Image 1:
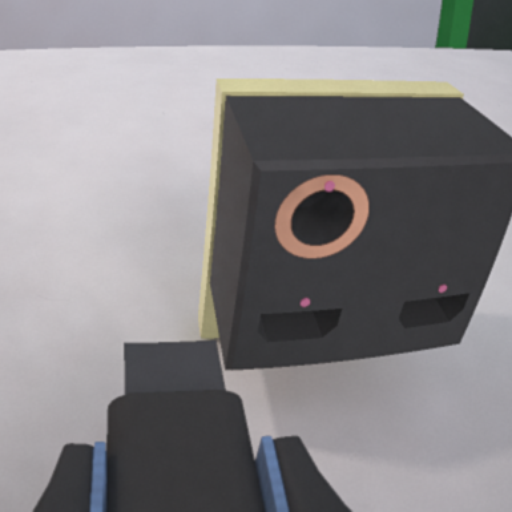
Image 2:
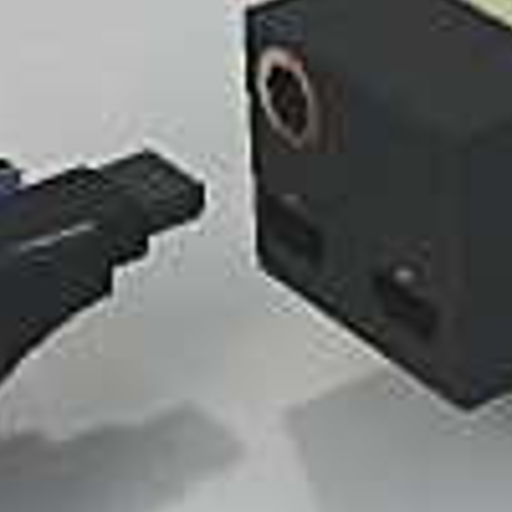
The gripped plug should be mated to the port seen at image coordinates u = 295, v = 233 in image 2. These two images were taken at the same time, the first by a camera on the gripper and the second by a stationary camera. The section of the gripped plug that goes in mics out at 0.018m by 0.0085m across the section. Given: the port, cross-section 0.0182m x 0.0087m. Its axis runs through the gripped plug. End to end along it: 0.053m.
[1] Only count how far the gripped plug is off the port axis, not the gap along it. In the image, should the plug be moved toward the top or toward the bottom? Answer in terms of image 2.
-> Bottom

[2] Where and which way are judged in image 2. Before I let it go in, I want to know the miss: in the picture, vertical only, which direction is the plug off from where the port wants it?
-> Up

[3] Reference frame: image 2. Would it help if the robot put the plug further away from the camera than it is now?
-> No

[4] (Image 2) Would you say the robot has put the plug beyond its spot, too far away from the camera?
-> Yes

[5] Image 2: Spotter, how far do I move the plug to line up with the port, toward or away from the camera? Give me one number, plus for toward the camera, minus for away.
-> +23 mm
